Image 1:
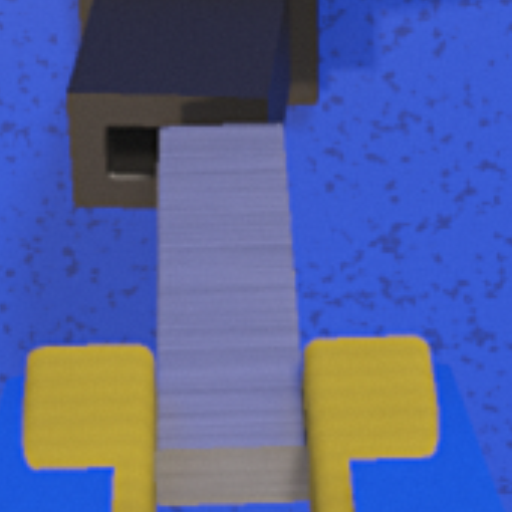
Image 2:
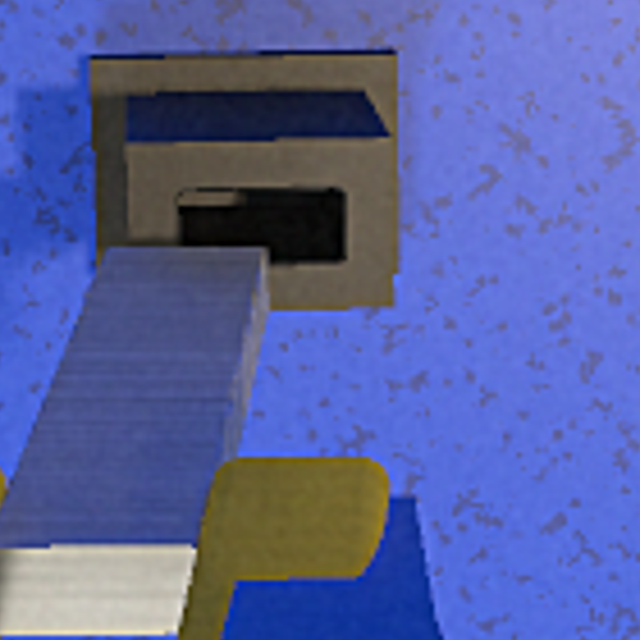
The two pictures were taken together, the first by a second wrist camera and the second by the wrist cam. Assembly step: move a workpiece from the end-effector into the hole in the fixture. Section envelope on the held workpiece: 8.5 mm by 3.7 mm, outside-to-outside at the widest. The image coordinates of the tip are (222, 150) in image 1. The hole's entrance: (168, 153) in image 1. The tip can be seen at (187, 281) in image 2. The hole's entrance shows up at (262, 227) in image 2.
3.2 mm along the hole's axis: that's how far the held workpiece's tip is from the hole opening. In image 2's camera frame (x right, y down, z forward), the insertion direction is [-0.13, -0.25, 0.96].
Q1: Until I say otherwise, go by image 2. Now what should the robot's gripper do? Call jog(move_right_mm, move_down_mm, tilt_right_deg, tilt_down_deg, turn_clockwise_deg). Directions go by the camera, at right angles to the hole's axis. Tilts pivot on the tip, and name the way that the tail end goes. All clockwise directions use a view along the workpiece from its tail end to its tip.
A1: jog(4.1, -2.2, 7, -5, 0)
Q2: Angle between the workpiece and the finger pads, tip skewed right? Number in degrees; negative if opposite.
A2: 0
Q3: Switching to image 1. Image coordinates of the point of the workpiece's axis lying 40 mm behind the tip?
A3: (231, 452)
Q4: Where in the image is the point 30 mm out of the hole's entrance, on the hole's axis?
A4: (113, 399)
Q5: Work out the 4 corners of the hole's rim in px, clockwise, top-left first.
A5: (105, 127), (230, 130), (231, 179), (108, 175)
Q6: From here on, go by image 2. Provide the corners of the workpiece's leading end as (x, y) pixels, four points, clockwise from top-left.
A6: (104, 247), (267, 247), (269, 315), (107, 315)
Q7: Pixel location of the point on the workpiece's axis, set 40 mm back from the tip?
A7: (98, 566)
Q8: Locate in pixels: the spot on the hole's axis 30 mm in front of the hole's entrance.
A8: (294, 351)
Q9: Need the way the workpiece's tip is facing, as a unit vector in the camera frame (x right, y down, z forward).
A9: [-0.01, -0.34, 0.94]
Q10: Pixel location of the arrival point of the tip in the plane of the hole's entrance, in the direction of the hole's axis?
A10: (185, 270)
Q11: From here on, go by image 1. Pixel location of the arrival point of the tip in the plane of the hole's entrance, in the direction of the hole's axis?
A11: (226, 127)
